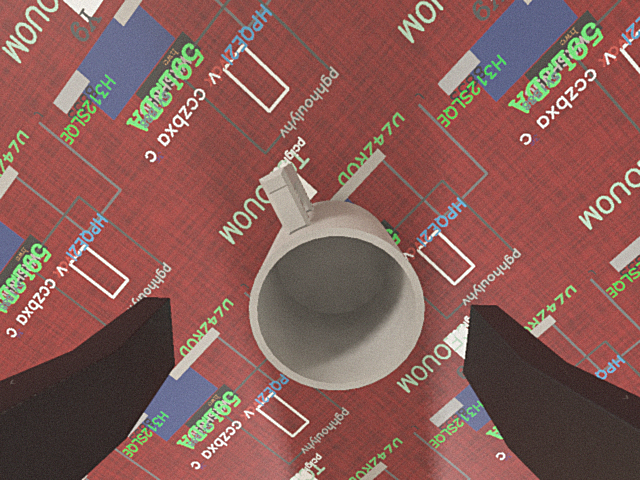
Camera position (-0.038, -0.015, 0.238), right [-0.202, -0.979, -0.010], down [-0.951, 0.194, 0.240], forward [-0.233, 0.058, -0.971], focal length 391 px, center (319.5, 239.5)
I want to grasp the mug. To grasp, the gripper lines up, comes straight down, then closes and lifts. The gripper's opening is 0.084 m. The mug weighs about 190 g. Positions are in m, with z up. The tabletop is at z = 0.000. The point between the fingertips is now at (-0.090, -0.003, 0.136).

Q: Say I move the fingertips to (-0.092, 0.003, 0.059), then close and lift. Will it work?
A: No

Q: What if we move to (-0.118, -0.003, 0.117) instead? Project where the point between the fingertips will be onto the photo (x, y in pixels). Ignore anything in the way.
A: (336, 381)

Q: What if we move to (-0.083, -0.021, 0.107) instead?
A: (365, 270)

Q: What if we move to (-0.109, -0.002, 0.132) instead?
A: (327, 384)

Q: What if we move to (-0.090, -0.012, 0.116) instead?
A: (347, 303)

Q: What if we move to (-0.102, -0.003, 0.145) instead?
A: (328, 390)

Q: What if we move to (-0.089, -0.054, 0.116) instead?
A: (473, 277)

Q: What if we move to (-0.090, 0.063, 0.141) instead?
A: (90, 387)

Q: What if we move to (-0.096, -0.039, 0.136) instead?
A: (446, 331)
